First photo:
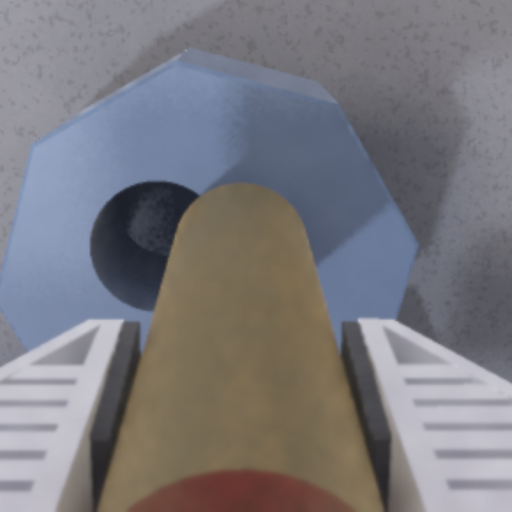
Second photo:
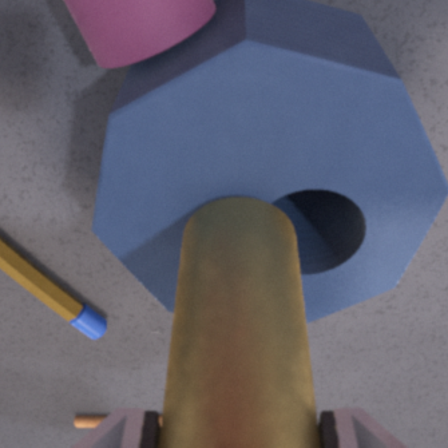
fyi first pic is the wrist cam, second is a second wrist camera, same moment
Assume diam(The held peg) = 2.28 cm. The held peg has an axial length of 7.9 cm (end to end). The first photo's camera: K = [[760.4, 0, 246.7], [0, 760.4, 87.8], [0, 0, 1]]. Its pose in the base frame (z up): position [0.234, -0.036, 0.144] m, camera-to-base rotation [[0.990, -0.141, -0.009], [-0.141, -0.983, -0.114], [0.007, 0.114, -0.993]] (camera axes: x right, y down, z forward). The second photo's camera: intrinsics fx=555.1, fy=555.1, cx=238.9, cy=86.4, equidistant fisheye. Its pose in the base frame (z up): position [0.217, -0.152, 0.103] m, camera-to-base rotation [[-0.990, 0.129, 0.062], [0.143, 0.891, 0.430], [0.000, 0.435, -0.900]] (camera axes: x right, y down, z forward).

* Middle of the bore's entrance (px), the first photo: [157, 247]
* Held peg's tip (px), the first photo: [241, 248]
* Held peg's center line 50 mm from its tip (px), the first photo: [240, 401]
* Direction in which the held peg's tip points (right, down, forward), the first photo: [-0.01, -0.11, 0.99]
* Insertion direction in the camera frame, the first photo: [-0.01, -0.11, 0.99]
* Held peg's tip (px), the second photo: [239, 241]
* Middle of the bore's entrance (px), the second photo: [309, 234]
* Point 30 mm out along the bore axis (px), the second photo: [327, 351]
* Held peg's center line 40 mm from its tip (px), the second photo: [239, 413]
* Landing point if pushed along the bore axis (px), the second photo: [239, 236]
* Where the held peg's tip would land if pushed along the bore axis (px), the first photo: [241, 245]

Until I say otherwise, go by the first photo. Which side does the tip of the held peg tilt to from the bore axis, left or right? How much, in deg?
0 deg

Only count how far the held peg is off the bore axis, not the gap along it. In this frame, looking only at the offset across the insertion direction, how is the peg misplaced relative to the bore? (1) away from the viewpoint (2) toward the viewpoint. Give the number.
2

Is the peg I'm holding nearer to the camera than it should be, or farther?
It's nearer than it should be.

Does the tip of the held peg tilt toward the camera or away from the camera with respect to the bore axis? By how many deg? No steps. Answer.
0 deg

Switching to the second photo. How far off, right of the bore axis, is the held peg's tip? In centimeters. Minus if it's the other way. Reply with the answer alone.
-1.4

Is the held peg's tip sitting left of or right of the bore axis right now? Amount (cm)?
Left, 1.4 cm
